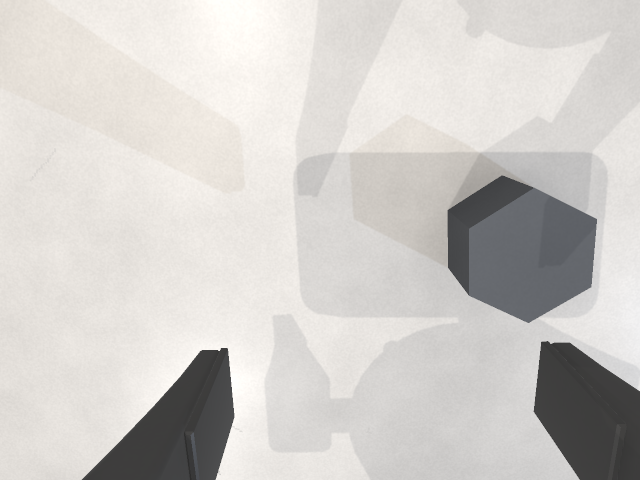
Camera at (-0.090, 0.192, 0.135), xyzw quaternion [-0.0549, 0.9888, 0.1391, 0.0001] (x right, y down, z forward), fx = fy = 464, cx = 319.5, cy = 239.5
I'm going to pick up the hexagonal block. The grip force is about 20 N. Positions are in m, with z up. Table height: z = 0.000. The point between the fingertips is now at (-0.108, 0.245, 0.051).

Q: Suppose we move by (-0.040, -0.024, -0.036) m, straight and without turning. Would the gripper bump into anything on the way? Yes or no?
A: No
